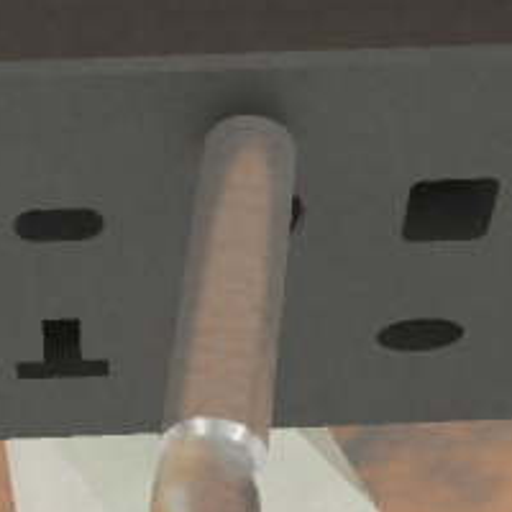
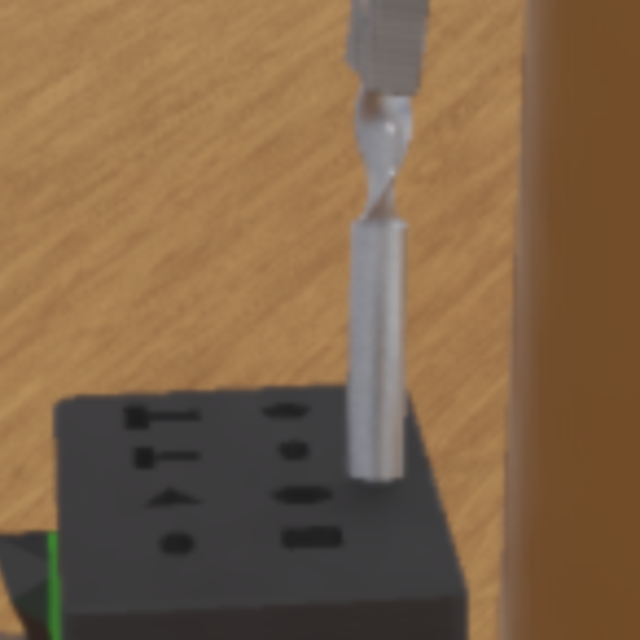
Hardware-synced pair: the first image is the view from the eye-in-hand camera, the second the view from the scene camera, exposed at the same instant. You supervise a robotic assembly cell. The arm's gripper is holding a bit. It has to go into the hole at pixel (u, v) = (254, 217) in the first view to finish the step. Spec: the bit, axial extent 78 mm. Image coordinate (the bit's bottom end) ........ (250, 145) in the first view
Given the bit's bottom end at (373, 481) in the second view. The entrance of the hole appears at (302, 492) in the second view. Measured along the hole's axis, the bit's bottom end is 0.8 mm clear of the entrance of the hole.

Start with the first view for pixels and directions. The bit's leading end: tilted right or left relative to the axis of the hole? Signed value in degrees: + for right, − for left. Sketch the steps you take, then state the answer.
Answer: Leading end at (250, 145)
30 mm back along its center line: (218, 407)
If it were straight, that would be at (291, 428)
The difference has a component of 69.2 px left
At about 13.45 px/mm, that's 69.2 / 13.45 = 5.1 mm
Its back end leans asin(5.1 / 30) = 10° that way, so its leading end points right
=> 10
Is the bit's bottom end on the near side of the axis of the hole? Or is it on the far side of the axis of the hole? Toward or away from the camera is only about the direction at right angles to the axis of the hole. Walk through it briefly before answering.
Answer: The first view: leading end at (250, 145), hole at (254, 217)
The second view: leading end at (373, 481), hole at (302, 492)
Let g be the gap along the axis, d the offset away from the first view's camera, and s the offset to the right in the first view
s ≈ 0.5 mm
In the first view it looks -6.1 mm out along the axis: 0.73 g + 0.68 d = -6.1
In the second view it looks 9.7 mm across the axis (right is positive): -0.97 d + 0.23 s = 9.7
Solving: g = 0.8 mm, d = -9.9 mm
=> near side
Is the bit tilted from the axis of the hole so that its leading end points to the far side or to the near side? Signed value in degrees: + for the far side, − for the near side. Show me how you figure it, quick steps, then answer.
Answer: If it were straight, the bit would be seen about 45° from end-on
It's seen about 40° from end-on
Its back end leans 45 - 40 = 5° to the near side, so its leading end points to the far side
=> 5
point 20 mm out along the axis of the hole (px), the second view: (297, 349)
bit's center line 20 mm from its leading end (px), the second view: (377, 332)
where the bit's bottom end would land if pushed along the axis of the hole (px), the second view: (373, 486)
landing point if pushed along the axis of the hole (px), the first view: (249, 139)
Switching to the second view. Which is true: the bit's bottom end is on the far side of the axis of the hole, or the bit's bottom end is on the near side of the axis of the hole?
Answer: far side
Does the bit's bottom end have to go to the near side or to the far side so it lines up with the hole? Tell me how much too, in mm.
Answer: 1.8 mm to the near side
